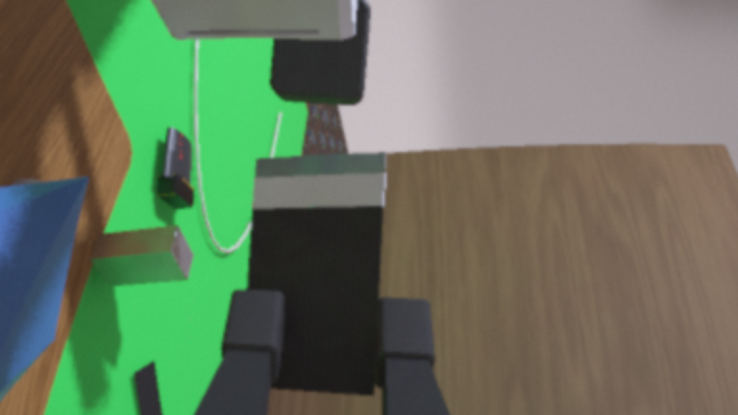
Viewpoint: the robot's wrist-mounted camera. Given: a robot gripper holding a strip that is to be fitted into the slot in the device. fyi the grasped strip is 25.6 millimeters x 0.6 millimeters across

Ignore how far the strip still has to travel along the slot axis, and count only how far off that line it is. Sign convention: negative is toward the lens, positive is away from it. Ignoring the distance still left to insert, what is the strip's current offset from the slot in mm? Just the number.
-3.8

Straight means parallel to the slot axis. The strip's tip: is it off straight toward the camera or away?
Toward, by 2°.

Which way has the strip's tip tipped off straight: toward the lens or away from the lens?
Toward the lens, by 2°.

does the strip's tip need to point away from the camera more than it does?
yes

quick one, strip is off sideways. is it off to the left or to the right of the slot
to the right

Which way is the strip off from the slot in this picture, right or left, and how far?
Right, 15.4 mm

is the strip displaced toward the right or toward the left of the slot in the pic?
toward the right
